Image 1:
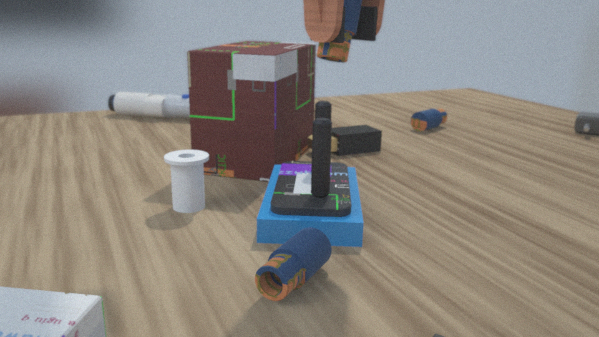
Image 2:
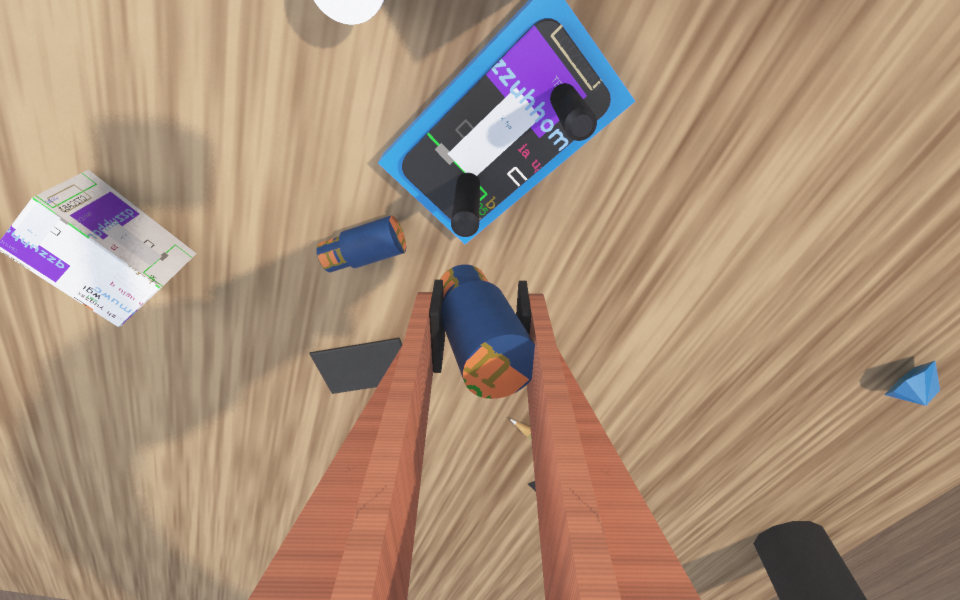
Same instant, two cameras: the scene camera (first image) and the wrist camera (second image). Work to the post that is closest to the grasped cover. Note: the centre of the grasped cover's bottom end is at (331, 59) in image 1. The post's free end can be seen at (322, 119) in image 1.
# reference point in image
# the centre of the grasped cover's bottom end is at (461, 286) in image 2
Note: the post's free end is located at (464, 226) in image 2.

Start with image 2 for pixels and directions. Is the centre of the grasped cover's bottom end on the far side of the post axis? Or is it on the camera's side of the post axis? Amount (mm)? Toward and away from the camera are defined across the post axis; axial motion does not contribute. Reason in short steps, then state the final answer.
Image 2: leading end at (461, 286), post at (464, 226)
Image 1: leading end at (331, 59), post at (322, 119)
Let g be the gap along the axis, d the offset away from image 2's camera, and s the offset to the right in image 2
s ≈ 0.5 mm
In image 2 it looks 16.8 mm out along the axis: 0.44 g + 0.9 d = 16.8
In image 1 it looks 27.3 mm out along the axis: 0.98 g - 0.16 d + 0.14 s = 27.3
Solving: g = 28.6 mm, d = 4.7 mm
=> Far side, 4.7 mm

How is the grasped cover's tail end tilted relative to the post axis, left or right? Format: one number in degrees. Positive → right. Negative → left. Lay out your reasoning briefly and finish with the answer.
Leading end at (461, 286)
30 mm back along its center line: (493, 350)
If it were straight, that would be at (456, 359)
The difference has a component of 36.0 px right
At about 4.38 px/mm, that's 36.0 / 4.38 = 8.2 mm
Its tail end leans asin(8.2 / 30) = 16° that way, so its leading end points left
=> 16

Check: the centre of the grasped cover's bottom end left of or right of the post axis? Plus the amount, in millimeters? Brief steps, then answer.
Leading end at (461, 286), post at (464, 226)
Gap along the axis ≈ 28.6 mm
Pushed straight on, it lands at (465, 239)
Its miss has a component of 1.4 px right
Scale that way ≈ 3.04 px/mm
Offset = 1.4 / 3.04 = 0.5 mm
=> Right, 0.5 mm
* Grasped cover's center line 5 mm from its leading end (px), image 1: (333, 48)
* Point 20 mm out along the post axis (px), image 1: (323, 77)
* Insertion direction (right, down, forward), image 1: [-0.02, 0.95, 0.30]
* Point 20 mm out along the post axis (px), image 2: (462, 257)
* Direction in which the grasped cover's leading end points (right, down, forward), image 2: [-0.27, -0.51, 0.82]
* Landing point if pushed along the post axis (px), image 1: (329, 120)

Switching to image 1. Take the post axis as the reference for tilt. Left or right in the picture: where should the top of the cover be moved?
Left

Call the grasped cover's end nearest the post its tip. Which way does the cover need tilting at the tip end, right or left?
Right

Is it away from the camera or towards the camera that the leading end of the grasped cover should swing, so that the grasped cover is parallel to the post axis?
Away

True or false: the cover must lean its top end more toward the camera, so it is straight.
True
